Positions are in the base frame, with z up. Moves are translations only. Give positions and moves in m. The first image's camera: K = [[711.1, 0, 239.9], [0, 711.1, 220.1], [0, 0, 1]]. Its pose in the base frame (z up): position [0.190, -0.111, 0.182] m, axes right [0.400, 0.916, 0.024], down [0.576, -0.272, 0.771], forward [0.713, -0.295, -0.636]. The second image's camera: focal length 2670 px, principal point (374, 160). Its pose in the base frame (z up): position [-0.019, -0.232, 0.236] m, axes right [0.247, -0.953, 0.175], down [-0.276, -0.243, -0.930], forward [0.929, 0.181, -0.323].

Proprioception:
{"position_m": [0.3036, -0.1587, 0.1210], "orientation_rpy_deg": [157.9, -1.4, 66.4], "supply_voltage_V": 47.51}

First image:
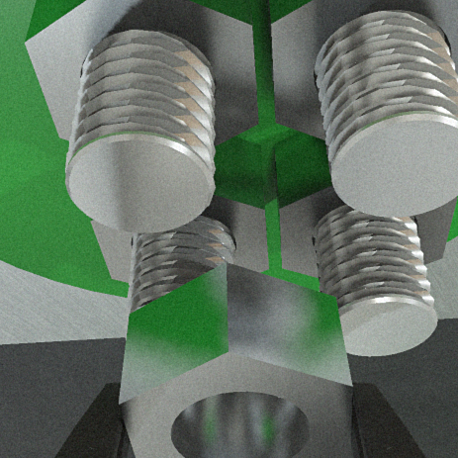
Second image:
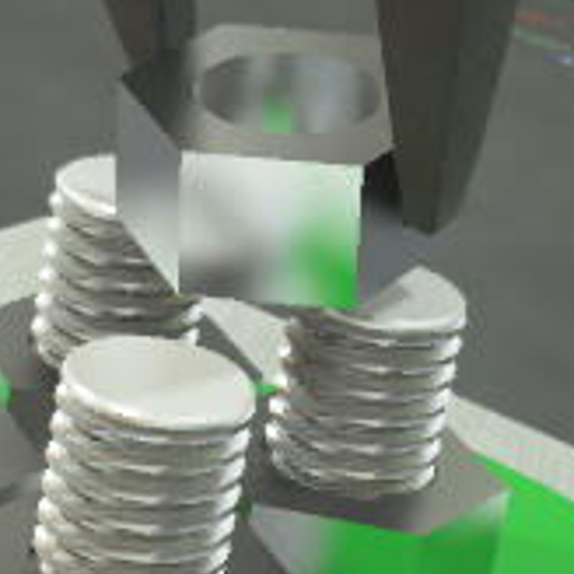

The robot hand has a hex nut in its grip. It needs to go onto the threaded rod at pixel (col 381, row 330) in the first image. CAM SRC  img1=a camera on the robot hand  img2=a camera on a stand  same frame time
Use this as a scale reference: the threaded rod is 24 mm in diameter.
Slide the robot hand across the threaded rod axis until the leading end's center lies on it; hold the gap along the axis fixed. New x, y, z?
[0.3202, -0.1334, 0.1210]
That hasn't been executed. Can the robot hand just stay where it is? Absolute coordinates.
[0.3036, -0.1587, 0.1210]
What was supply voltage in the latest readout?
47.51 V
